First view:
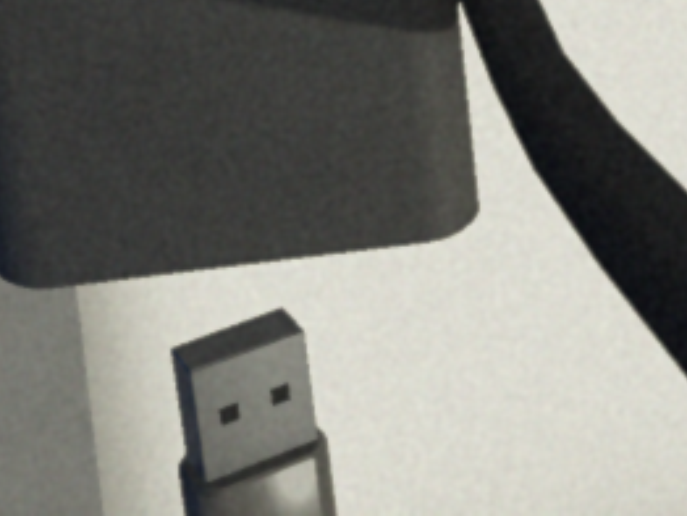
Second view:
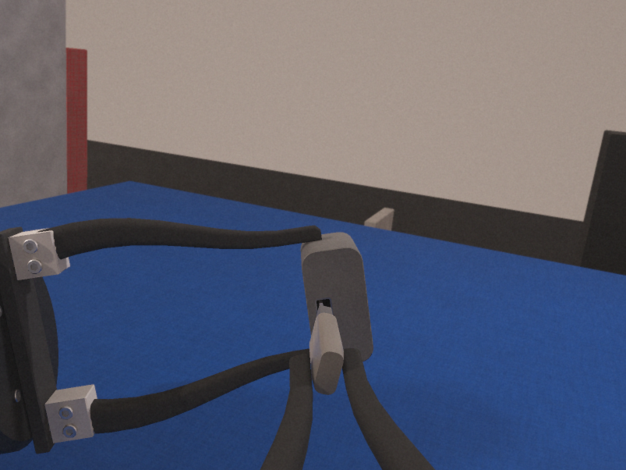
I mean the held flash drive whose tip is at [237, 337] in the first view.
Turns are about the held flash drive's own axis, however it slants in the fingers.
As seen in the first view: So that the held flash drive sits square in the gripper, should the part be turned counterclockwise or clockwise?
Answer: Clockwise

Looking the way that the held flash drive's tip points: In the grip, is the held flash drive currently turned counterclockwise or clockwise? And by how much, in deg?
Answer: Clockwise, 22°
